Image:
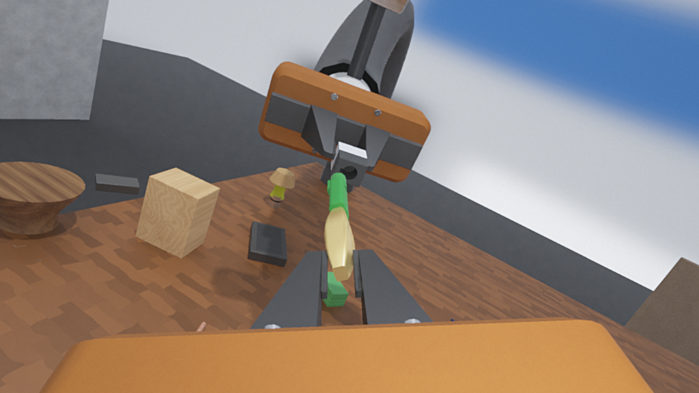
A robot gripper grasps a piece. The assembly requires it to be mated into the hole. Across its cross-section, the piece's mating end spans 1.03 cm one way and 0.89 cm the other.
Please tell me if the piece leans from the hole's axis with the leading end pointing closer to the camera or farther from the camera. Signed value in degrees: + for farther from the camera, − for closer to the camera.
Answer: 3
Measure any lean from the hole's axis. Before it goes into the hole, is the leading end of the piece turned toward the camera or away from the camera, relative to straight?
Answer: away
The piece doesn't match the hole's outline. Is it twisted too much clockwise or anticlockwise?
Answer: anticlockwise
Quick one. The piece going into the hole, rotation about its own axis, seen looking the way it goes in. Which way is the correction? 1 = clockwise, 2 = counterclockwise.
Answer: 1
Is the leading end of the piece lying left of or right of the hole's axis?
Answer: Left
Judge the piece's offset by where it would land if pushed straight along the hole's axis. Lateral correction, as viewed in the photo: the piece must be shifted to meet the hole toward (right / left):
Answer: Right
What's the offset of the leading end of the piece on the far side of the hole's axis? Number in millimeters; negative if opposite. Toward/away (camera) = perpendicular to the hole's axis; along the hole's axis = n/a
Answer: -0.5
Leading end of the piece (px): (338, 179)
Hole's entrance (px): (349, 172)
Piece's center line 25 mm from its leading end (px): (338, 200)
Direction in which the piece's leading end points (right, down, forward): [-0.04, -0.46, 0.89]
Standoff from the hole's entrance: 8.8 mm
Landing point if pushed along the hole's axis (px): (337, 172)
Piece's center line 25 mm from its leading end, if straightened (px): (338, 202)
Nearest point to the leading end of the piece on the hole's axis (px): (350, 179)
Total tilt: 3°
